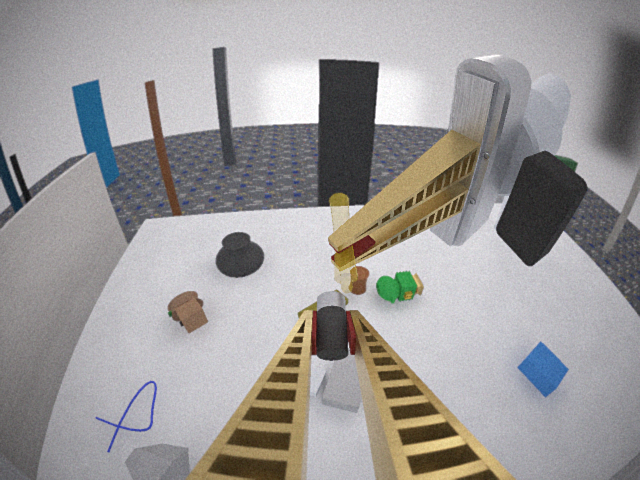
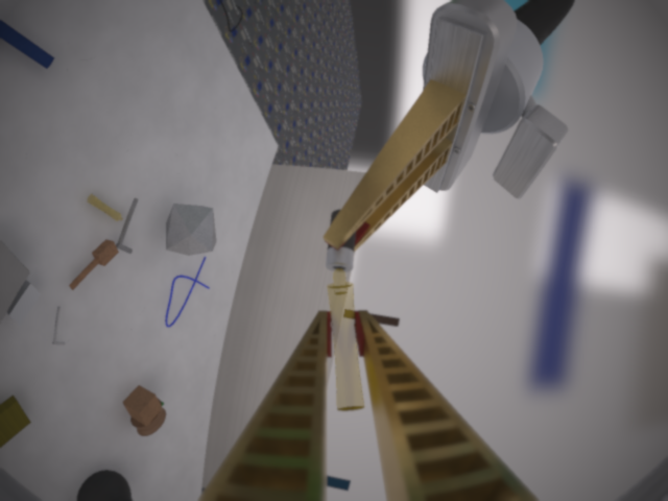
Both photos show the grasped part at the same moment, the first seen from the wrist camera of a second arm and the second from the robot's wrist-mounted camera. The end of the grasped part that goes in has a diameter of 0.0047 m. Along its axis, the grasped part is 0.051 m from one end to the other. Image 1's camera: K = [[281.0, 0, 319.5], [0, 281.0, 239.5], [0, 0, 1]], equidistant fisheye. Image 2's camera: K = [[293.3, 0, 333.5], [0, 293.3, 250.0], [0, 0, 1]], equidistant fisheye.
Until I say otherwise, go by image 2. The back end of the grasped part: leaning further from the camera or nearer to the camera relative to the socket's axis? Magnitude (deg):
0°

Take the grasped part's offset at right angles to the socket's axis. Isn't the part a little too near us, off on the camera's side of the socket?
Yes

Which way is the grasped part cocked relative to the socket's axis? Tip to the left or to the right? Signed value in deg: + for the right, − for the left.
-10

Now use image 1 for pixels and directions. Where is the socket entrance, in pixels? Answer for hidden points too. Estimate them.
(331, 298)

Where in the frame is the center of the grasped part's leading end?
(347, 291)

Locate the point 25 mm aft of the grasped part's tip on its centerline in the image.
(342, 241)

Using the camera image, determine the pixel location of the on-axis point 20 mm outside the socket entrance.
(329, 260)

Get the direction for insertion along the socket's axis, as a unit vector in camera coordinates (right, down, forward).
[0.00, 0.69, -0.73]

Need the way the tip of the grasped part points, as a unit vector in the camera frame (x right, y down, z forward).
[0.03, 0.80, -0.60]

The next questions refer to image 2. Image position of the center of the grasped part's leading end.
(338, 269)

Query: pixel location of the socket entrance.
(339, 268)

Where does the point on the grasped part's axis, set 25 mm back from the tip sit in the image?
(344, 337)

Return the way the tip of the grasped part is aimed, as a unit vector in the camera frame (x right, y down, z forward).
[-0.08, -0.93, 0.37]

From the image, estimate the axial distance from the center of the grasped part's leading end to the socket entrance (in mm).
2.8 mm

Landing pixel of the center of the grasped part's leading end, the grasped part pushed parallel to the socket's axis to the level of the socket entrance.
(339, 262)

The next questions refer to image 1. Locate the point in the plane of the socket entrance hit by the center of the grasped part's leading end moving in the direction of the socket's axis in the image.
(347, 297)

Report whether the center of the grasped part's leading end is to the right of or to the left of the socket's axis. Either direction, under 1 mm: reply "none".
Right
